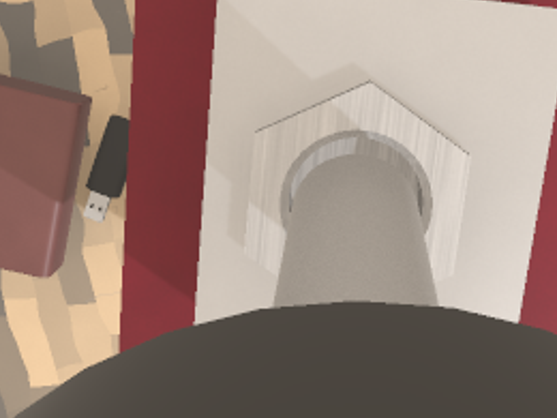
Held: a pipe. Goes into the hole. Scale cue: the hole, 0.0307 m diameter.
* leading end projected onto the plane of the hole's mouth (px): (354, 210)
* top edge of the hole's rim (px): (356, 139)
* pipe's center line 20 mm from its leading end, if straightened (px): (357, 240)

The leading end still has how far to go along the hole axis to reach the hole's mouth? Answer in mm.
Unclear from nearly end-on: about 0 to 10 mm. A side view would settle it.
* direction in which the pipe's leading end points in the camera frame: [0.01, -0.35, 0.94]

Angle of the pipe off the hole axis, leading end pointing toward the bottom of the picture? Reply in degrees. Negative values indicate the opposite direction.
-5
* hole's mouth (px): (356, 205)
